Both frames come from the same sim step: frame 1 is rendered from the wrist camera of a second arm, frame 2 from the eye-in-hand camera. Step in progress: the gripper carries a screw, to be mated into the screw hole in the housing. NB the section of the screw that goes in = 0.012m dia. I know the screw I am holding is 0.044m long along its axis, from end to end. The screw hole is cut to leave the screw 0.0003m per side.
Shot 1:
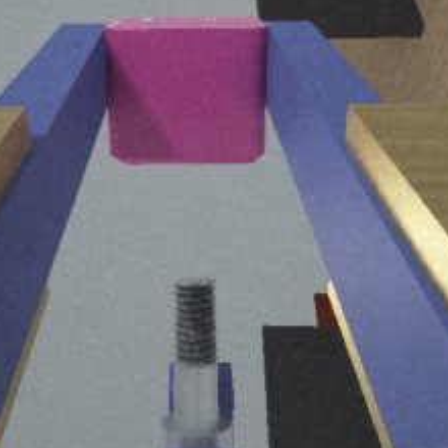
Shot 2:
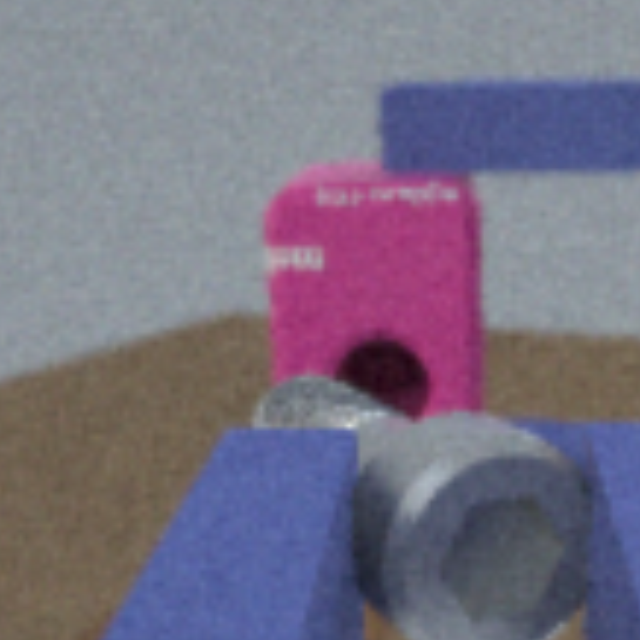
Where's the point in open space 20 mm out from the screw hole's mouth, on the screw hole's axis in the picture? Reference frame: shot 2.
(372,429)
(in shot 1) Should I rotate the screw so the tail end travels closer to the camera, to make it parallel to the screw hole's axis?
No
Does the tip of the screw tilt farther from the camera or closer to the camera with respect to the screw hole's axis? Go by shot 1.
Farther
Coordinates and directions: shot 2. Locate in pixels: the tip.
(306,430)
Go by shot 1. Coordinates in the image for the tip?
(194,279)
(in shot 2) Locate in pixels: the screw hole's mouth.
(380,390)
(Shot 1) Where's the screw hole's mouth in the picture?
(214,148)
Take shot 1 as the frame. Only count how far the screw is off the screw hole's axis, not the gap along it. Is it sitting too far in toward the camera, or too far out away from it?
Too far out away from it
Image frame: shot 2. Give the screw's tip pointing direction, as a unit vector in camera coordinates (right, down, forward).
[-0.42, -0.33, 0.85]
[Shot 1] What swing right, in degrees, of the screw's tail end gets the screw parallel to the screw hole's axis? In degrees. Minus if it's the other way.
-1
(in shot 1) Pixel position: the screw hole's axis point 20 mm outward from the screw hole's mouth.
(214,221)
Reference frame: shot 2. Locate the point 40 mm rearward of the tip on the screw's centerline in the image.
(477,542)
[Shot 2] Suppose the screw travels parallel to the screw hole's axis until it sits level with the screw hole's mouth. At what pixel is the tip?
(337,351)
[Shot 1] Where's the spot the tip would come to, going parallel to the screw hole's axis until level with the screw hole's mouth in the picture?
(193,141)
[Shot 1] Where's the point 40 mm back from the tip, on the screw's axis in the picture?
(196,442)
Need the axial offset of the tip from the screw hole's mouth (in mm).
40.1 mm
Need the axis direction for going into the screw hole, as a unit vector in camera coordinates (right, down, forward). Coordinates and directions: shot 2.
[0.01, -0.37, 0.93]
